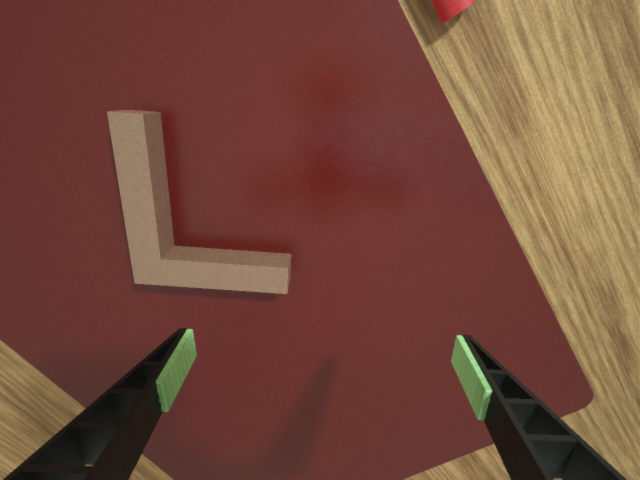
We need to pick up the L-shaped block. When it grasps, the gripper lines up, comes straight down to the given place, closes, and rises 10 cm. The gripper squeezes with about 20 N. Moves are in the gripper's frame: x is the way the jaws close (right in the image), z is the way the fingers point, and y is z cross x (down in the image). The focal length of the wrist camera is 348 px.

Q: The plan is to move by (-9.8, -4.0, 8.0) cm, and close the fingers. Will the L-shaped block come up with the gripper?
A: Yes

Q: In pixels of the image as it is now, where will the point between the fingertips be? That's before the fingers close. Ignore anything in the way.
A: (143, 180)

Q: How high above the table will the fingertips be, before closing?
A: 0.6 cm

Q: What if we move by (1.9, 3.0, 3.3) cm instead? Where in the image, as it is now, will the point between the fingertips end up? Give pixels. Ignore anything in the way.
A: (362, 350)

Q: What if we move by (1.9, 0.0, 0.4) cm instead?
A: (373, 338)

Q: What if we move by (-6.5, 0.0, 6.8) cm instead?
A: (204, 259)

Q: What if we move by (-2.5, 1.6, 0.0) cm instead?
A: (256, 376)

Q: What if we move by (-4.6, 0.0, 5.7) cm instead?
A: (235, 269)

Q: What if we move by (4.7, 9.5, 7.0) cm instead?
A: (395, 392)

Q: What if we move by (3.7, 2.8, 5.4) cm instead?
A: (392, 321)

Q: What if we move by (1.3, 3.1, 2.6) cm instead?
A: (350, 363)
